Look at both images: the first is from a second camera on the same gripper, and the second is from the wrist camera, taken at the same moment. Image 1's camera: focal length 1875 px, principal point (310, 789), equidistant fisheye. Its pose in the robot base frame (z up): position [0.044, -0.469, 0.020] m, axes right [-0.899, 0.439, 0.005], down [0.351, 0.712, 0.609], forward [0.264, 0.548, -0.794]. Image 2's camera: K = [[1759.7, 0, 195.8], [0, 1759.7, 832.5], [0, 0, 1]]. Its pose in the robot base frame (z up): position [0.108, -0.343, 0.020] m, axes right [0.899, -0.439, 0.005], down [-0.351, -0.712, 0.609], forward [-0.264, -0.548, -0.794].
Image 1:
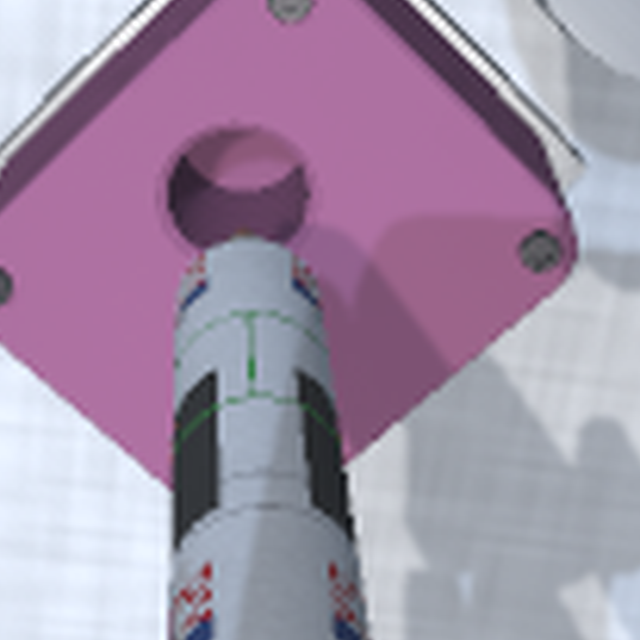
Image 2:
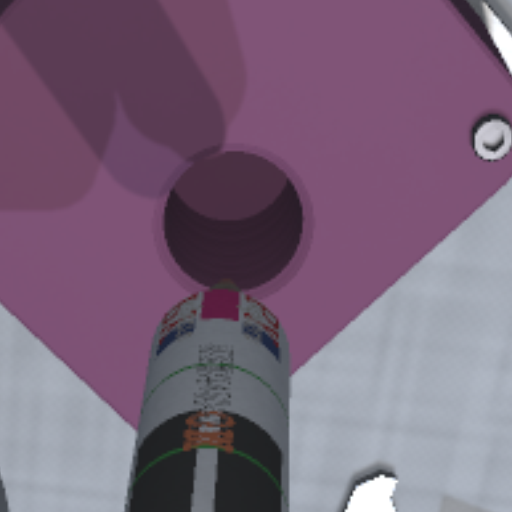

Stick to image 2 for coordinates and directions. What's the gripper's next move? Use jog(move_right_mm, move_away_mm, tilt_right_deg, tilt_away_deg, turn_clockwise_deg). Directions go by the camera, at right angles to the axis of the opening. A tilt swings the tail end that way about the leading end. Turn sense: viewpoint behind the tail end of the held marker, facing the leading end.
jog(1.2, -1.3, 3, 0, 0)
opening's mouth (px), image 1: (237, 199)
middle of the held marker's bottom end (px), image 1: (243, 233)
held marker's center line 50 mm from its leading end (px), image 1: (256, 441)
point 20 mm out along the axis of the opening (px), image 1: (232, 262)
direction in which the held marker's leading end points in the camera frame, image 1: [-0.05, -0.61, 0.79]
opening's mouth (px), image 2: (233, 226)
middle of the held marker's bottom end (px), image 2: (226, 284)
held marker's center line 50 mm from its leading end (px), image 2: (208, 491)
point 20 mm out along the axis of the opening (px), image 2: (237, 289)
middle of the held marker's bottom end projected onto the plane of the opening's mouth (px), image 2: (224, 238)
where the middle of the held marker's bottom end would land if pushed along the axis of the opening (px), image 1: (247, 188)
